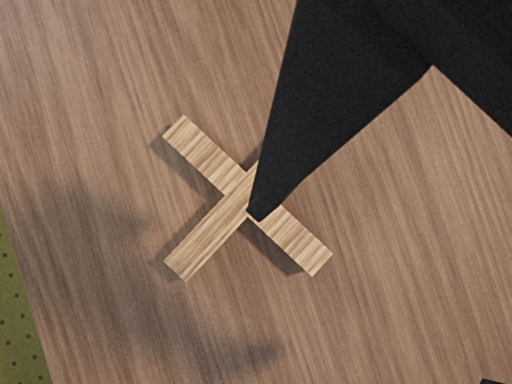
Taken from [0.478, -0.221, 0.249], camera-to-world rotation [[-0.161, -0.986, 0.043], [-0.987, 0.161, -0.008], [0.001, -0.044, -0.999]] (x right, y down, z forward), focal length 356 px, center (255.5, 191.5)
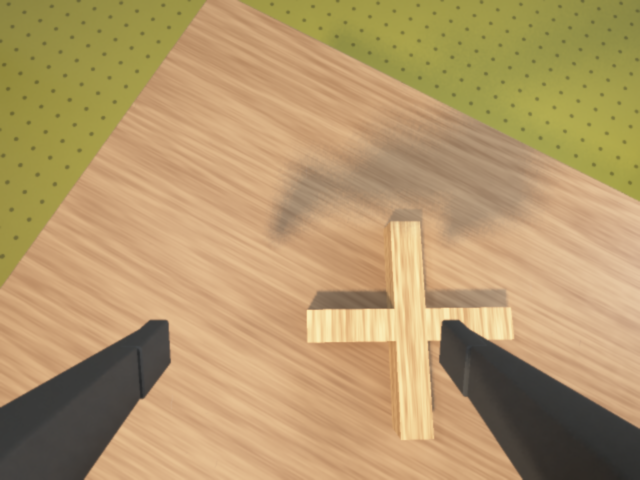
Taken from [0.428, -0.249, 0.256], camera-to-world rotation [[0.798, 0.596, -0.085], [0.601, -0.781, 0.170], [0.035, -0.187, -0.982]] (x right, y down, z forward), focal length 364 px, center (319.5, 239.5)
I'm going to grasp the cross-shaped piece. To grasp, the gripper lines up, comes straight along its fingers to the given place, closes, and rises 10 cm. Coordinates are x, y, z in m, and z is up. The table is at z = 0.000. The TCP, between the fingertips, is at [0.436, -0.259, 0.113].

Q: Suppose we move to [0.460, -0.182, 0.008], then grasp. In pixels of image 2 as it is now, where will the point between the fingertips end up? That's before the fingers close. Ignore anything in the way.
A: [402, 259]

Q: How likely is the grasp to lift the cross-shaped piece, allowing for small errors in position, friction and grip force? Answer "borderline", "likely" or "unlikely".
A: likely
